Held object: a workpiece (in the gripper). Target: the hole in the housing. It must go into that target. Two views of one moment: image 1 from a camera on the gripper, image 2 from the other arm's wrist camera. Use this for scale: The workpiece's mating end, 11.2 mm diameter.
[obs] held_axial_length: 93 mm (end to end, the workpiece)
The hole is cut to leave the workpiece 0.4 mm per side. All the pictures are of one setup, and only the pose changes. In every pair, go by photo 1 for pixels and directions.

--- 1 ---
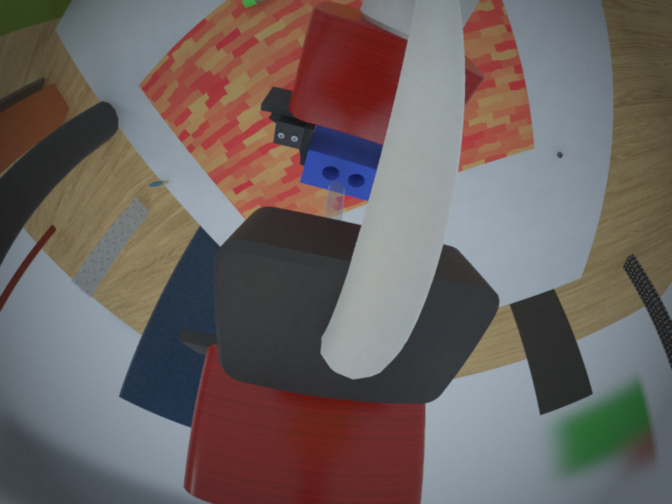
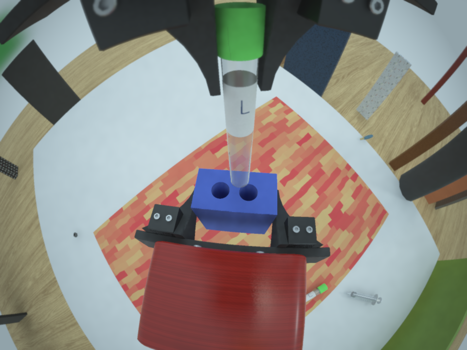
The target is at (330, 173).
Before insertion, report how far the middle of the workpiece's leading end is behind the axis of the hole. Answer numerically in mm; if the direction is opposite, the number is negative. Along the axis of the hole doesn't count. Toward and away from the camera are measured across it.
5

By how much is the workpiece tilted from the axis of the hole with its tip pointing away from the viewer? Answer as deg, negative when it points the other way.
0

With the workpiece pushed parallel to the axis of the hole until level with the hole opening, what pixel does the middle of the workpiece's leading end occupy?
(337, 180)

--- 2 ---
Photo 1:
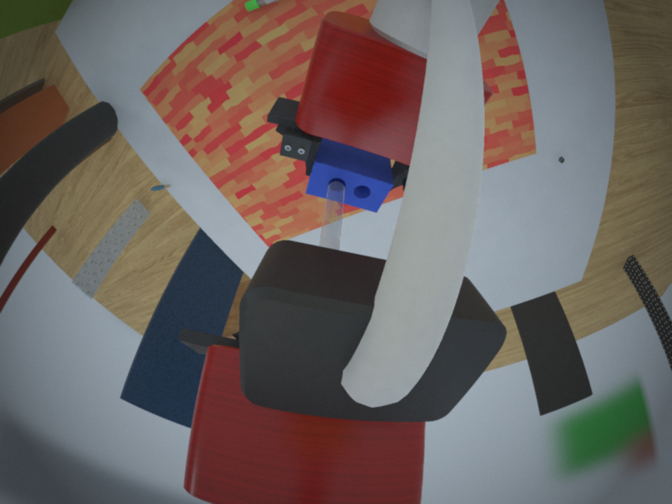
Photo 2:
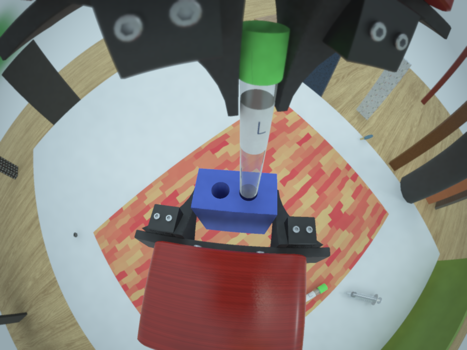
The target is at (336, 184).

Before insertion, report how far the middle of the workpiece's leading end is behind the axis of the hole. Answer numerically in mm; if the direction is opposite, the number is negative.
0

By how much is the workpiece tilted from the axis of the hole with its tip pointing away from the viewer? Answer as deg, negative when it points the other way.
0

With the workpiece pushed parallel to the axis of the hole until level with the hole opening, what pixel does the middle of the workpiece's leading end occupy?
(336, 184)

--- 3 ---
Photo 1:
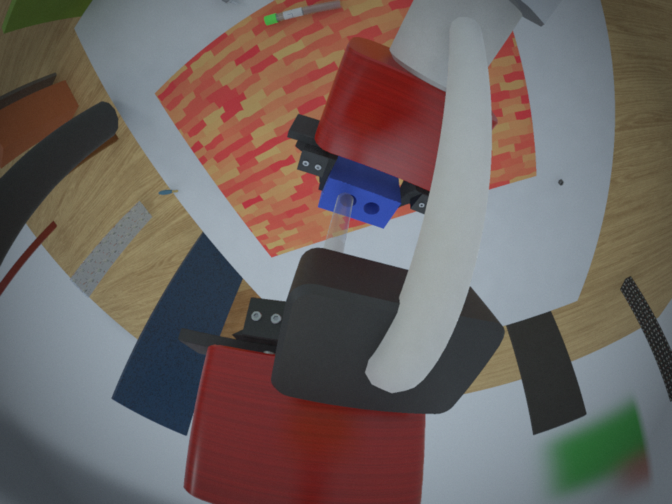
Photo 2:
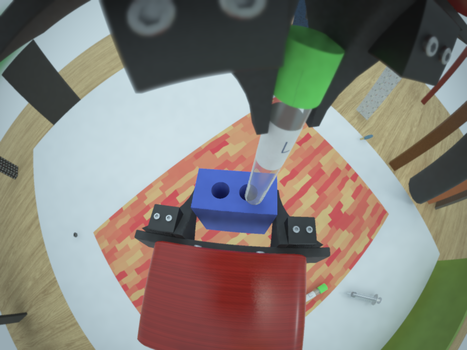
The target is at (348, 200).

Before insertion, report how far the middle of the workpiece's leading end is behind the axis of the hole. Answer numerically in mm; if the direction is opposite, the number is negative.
-5

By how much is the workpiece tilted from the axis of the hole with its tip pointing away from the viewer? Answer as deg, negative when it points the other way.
5

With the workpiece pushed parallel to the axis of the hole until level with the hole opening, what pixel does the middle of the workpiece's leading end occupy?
(346, 194)

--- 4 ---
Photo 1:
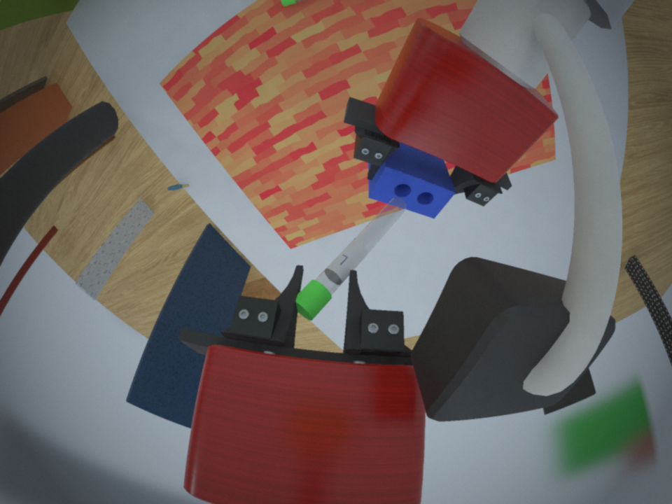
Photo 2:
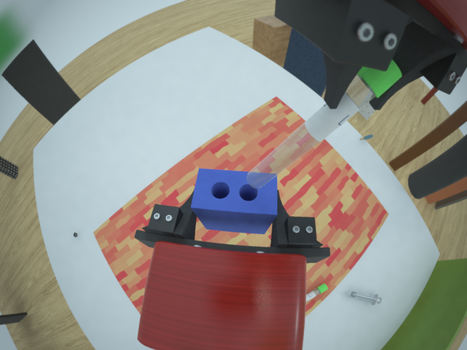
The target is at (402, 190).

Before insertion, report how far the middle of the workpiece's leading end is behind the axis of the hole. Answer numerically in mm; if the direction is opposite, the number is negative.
1

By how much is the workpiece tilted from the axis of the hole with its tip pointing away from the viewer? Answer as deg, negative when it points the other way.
11

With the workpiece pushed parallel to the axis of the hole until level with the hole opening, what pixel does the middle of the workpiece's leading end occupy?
(398, 191)

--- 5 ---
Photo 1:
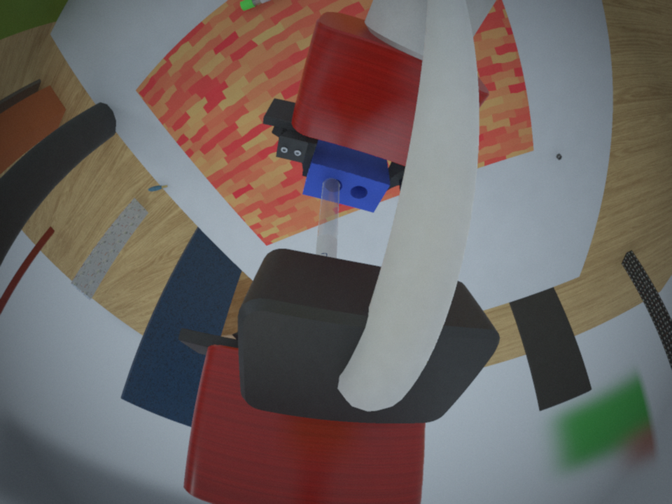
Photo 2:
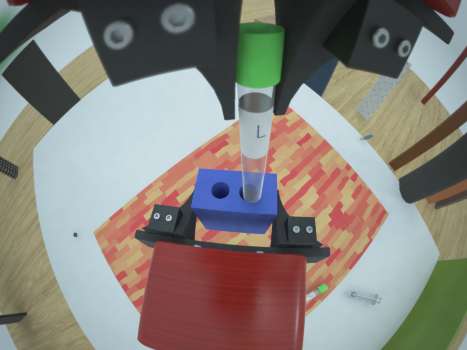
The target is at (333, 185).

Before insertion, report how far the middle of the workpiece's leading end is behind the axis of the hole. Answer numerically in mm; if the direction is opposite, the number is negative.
-3

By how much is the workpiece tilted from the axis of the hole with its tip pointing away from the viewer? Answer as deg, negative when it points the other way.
-2

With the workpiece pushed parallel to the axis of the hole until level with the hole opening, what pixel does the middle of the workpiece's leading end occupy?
(331, 181)

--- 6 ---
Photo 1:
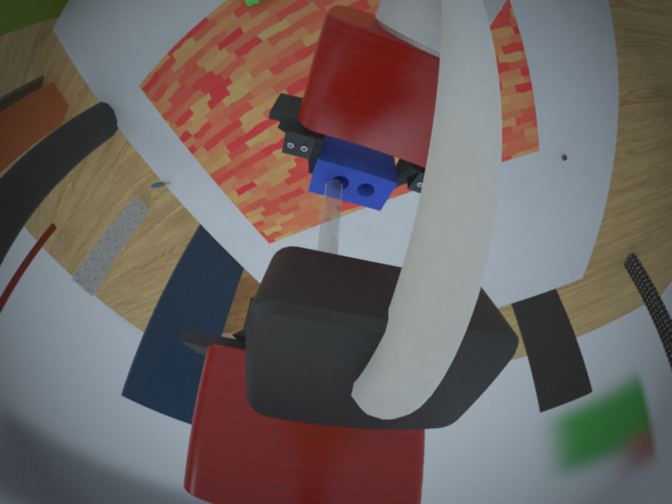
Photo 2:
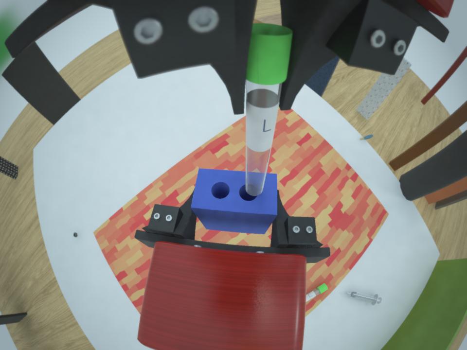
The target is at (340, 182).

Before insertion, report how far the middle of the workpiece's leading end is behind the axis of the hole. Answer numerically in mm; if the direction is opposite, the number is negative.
2

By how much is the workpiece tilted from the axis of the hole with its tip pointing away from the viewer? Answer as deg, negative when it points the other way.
-1

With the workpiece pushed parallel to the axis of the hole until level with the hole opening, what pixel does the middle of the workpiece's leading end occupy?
(334, 183)
